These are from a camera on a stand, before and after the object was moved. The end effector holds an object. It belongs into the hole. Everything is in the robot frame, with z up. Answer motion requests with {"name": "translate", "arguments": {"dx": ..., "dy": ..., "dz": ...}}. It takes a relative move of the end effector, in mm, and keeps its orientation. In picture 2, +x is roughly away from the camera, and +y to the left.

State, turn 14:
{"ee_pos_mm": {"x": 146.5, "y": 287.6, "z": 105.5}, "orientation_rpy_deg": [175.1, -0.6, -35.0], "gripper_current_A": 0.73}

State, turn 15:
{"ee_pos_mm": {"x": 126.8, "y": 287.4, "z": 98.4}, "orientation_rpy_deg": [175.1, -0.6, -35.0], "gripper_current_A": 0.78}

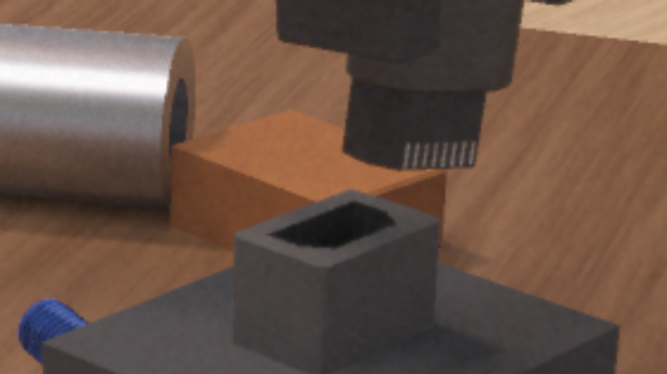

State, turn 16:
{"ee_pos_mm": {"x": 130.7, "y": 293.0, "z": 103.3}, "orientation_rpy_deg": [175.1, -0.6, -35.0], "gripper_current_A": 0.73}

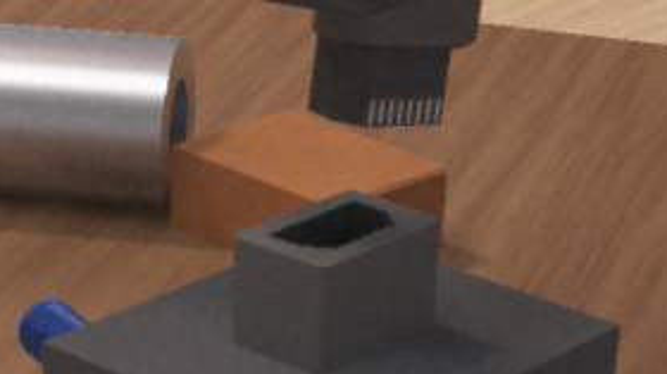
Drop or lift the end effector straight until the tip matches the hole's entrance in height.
{"name": "translate", "arguments": {"dx": 0.0, "dy": 0.0, "dz": -22.0}}
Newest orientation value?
[175.1, -0.6, -35.0]
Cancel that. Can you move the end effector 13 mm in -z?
{"name": "translate", "arguments": {"dx": 0.0, "dy": 0.0, "dz": -13.0}}
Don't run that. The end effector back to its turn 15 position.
{"name": "translate", "arguments": {"dx": -3.9, "dy": -5.6, "dz": -4.9}}
